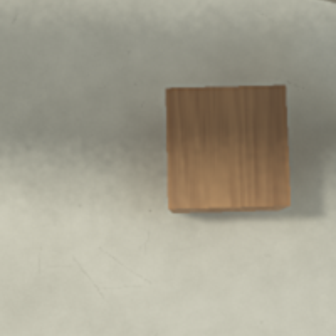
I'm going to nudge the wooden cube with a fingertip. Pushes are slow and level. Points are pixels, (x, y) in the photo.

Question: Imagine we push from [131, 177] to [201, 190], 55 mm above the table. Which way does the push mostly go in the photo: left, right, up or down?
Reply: right

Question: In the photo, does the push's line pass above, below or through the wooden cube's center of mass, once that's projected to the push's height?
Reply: Below it

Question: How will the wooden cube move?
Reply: It slides, and turns counterclockwise by about 20° (seen from above).
